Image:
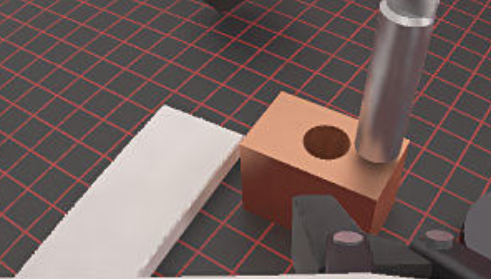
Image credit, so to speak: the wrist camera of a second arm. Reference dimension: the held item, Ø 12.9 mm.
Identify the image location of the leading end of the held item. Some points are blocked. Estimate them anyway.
(376, 148)

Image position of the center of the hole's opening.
(326, 142)

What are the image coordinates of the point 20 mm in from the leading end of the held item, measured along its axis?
(389, 94)

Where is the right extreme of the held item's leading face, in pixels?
(395, 152)

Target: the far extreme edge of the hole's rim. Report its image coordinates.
(329, 125)

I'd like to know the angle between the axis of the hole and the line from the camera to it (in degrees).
44

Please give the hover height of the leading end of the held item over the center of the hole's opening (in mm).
1

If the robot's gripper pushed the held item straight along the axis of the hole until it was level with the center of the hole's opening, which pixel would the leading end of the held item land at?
(376, 151)

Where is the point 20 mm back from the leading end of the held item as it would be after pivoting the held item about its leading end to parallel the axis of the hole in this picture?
(387, 94)

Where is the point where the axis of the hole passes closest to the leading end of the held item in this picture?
(327, 139)

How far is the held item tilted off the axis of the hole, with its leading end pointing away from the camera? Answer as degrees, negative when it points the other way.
-1

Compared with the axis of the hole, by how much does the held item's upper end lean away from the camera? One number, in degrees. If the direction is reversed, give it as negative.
1

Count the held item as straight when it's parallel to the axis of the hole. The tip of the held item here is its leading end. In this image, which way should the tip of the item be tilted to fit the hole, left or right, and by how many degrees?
Right, 2 degrees

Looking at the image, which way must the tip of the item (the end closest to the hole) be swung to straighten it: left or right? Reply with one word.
right
